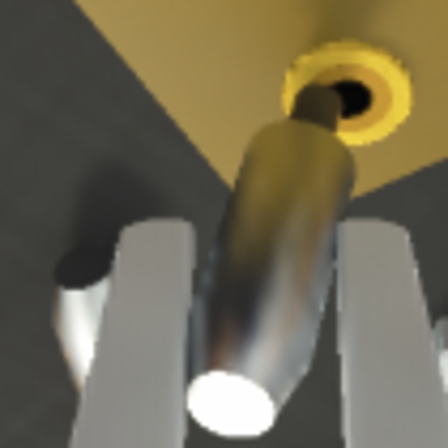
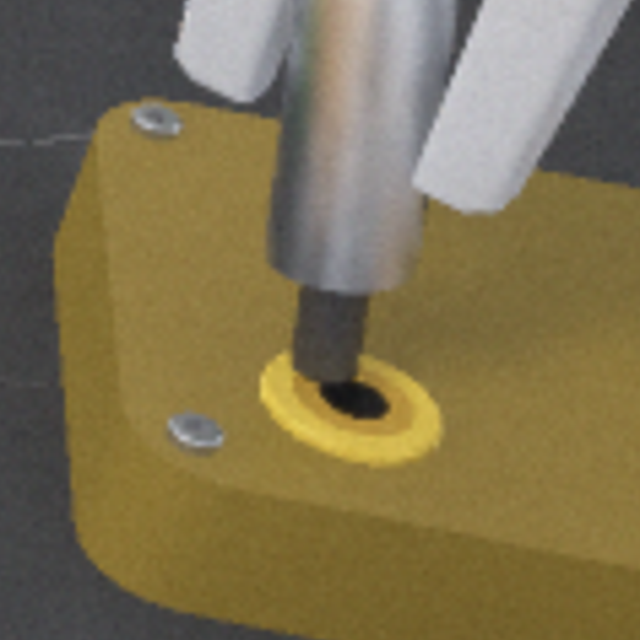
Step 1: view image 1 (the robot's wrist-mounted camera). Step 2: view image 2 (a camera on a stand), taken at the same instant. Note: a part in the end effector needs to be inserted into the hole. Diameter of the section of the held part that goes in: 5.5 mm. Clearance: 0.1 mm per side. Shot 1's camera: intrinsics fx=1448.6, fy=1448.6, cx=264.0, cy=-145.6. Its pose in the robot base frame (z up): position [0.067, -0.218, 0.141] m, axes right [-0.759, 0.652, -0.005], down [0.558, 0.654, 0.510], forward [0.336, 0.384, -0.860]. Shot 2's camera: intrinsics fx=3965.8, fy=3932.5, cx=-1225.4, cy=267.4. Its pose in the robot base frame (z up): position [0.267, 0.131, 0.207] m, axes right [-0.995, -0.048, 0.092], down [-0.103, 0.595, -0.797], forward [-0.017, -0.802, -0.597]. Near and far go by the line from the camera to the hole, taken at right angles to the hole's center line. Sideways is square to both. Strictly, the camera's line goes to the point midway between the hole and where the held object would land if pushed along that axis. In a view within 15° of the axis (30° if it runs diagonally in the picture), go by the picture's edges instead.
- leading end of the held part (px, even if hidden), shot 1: (319, 98)
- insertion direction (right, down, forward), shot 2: [-0.09, 0.80, 0.60]
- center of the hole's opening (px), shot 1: (347, 98)
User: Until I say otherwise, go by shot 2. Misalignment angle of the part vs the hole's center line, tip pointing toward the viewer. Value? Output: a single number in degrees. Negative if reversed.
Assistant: 3
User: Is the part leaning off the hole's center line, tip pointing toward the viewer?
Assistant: yes
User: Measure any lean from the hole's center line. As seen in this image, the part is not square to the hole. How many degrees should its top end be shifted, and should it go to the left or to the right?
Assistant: 12 degrees, to the right
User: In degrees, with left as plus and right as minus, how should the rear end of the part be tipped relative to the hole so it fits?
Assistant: -12°
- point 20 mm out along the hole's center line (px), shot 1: (356, 229)
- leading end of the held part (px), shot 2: (323, 373)
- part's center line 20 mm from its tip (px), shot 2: (353, 160)
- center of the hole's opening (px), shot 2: (353, 398)
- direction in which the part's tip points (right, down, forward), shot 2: [0.06, 0.88, 0.47]
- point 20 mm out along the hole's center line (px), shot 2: (436, 205)
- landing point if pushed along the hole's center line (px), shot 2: (321, 378)
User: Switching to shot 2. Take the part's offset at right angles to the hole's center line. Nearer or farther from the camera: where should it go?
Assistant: nearer
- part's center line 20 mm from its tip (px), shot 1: (282, 224)
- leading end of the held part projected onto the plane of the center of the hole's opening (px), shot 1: (319, 95)
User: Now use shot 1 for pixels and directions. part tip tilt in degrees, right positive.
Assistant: 12
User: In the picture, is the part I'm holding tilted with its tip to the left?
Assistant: No
